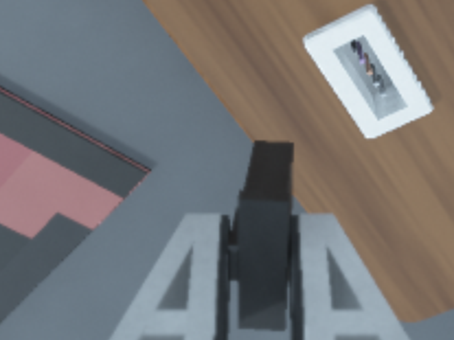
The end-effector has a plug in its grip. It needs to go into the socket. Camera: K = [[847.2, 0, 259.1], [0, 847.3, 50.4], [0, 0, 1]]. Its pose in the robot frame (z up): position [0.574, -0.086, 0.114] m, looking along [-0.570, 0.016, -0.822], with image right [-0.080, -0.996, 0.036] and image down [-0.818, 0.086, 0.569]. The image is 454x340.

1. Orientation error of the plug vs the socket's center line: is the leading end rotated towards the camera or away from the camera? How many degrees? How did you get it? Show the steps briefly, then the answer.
Leading end at (273, 194)
10 mm back along its center line: (266, 236)
If it were straight, that would be at (277, 253)
The difference has a component of 15.5 px towards the camera
At about 5.83 px/mm, that's 15.5 / 5.83 = 2.7 mm
Its back end leans asin(2.7 / 10) = 16° that way, so its leading end points away from the camera
Final answer: Away, 16°
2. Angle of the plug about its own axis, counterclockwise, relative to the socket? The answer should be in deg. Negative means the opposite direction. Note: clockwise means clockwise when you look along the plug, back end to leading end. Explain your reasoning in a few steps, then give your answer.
Across its leading end, its midline runs from (254, 193) to (292, 195)
Matched to the socket, that would run from (256, 201) to (290, 186)
So it's rolled about 30° clockwise
Final answer: -30
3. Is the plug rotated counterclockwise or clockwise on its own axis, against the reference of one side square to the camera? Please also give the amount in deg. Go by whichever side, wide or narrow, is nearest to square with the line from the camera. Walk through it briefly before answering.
Across its leading end, its midline runs from (254, 193) to (292, 195)
Square to the camera, that would run from (254, 191) to (292, 197)
So it's rolled about 7° counterclockwise
Final answer: Counterclockwise, 7°
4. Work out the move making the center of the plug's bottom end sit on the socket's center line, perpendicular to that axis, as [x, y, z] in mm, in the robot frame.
[0.2, -15.9, 0.0]
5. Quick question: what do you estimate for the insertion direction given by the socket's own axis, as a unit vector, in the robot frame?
[0.00, 0.00, -1.00]
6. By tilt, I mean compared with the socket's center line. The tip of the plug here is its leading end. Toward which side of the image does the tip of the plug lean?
Right
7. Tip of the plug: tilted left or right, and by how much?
Right by 5°
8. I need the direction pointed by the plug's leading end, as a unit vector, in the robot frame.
[-0.26, -0.11, -0.96]
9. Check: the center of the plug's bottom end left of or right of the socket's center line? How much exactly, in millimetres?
Left, 15.9 mm
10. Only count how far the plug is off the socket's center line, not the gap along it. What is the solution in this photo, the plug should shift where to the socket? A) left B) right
B
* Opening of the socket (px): (371, 79)
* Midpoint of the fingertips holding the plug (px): (259, 238)
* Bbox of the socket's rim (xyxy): [331, 34, 408, 120]
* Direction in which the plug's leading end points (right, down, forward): [0.09, -0.34, 0.93]
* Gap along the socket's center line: 22.5 mm
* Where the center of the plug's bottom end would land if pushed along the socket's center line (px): (266, 89)
